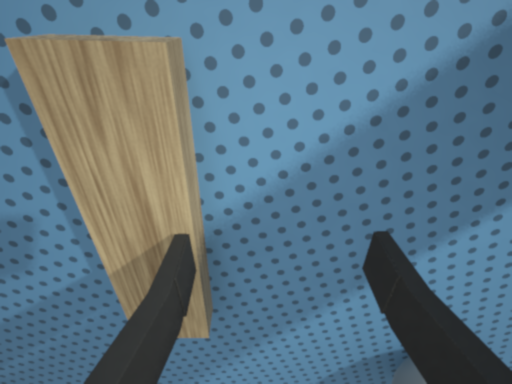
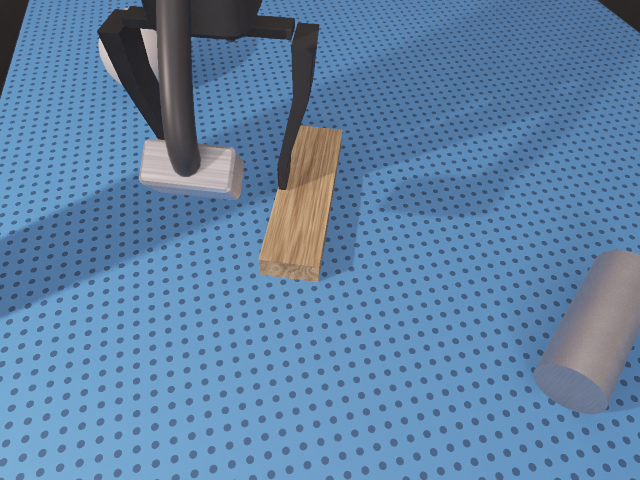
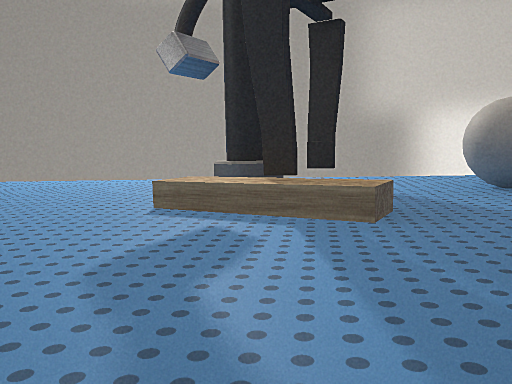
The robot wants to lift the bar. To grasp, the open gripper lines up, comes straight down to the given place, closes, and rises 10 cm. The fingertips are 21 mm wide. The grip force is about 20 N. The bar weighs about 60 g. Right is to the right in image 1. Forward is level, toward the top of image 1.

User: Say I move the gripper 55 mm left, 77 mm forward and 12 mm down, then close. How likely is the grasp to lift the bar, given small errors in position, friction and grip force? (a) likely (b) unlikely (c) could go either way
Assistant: a
